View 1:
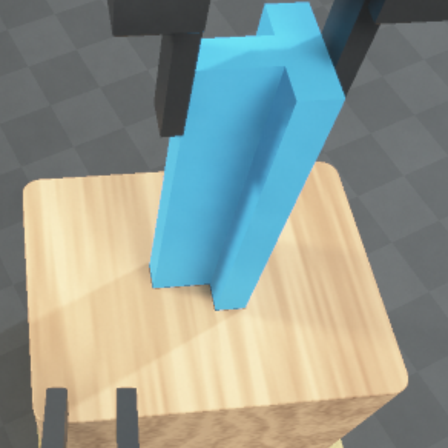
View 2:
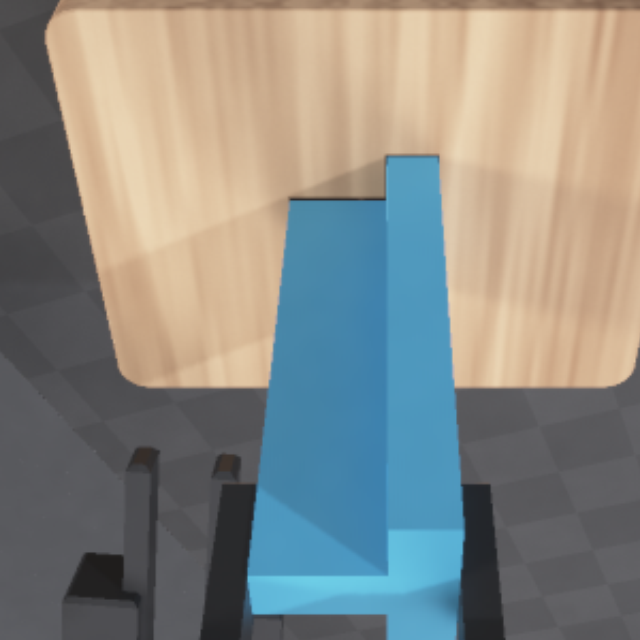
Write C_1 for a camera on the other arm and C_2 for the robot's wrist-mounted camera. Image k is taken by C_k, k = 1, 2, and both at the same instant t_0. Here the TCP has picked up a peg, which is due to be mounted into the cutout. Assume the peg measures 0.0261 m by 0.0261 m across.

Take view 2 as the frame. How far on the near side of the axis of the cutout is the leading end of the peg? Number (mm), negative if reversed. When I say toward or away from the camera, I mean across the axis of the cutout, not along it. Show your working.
View 2: tip at (363, 219), cutout at (363, 217)
View 1: tip at (194, 273), cutout at (194, 272)
Let g be the gap along the axis, d the offset away from view 2's camera, and s the offset to the right in view 2
s ≈ 0.0 mm
In view 2 it looks 0.2 mm out along the axis: 0.58 g + 0.82 d = 0.2
In view 1 it looks -0.1 mm out along the axis: 0.53 g - 0.79 d + 0.31 s = -0.1
Solving: g = 0.1 mm, d = 0.2 mm
Final answer: -0.2
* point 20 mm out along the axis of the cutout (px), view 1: (204, 235)
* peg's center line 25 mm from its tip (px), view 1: (208, 224)
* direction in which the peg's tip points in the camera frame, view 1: [-0.02, 0.46, 0.89]
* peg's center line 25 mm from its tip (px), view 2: (361, 308)
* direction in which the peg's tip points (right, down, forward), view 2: [0.00, -0.67, 0.74]
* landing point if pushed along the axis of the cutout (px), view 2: (363, 218)
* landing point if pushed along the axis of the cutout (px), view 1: (194, 273)
